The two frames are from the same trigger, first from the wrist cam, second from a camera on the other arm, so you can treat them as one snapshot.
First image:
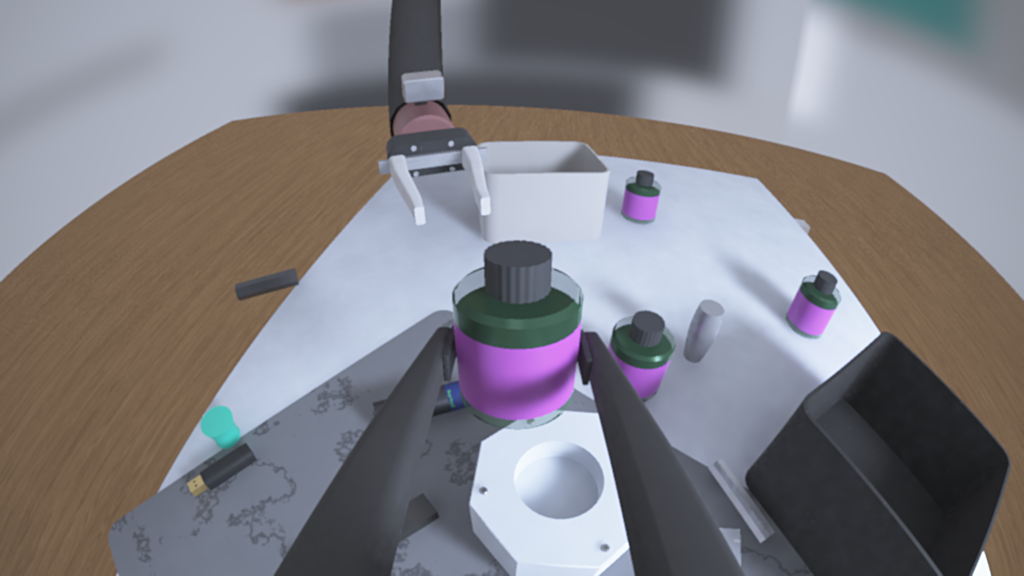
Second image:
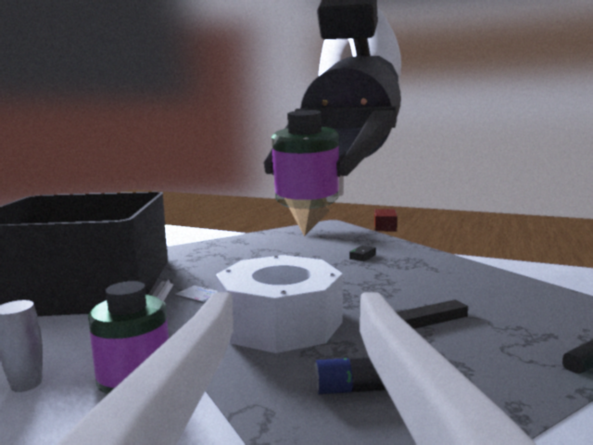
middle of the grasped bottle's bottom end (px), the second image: (307, 199)
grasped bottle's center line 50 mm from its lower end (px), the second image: (304, 124)
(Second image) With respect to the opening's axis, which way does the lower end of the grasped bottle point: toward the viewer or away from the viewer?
away
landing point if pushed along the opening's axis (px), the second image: (308, 280)
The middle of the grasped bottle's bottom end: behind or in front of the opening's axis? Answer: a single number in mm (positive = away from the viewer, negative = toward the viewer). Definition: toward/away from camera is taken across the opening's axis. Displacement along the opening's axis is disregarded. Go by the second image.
-14
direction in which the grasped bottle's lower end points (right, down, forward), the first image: [0.00, 0.88, 0.48]
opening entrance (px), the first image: (559, 478)
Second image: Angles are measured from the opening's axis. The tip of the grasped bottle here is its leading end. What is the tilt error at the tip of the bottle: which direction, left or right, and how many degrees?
Right, 2°
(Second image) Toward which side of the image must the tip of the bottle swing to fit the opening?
Left
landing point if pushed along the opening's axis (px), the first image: (513, 464)
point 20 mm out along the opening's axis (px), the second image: (281, 248)
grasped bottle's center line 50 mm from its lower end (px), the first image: (517, 273)
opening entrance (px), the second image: (281, 274)
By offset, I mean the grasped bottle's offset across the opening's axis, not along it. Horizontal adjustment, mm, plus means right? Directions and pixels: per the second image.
-19 mm
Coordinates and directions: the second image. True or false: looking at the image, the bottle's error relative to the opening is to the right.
True
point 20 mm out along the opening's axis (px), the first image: (564, 458)
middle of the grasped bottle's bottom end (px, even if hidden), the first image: (516, 391)
